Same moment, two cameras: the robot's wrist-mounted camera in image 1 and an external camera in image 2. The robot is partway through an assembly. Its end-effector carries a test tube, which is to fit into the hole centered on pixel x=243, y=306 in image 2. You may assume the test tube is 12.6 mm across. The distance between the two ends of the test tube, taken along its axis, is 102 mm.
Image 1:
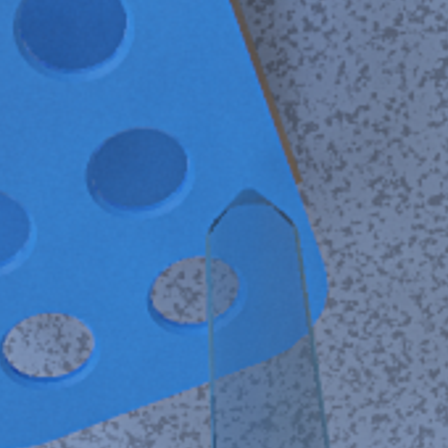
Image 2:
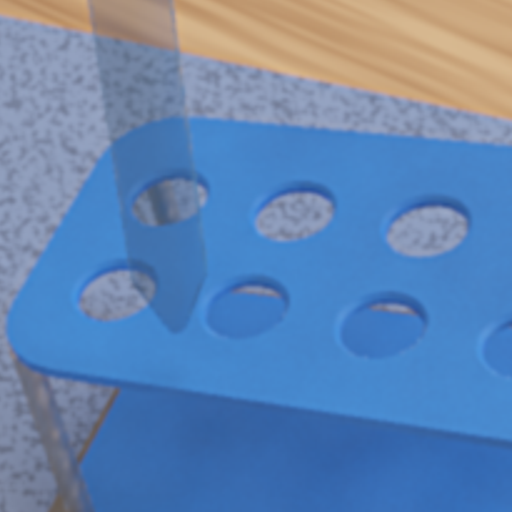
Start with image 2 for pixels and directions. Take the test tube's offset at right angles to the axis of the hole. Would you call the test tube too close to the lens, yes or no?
Yes
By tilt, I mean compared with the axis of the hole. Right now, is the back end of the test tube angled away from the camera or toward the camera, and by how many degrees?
Away from the camera, 4.6 degrees
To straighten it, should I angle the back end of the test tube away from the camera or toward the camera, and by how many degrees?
Toward the camera, 4.6 degrees
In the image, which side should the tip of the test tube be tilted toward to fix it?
Right
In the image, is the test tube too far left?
Yes
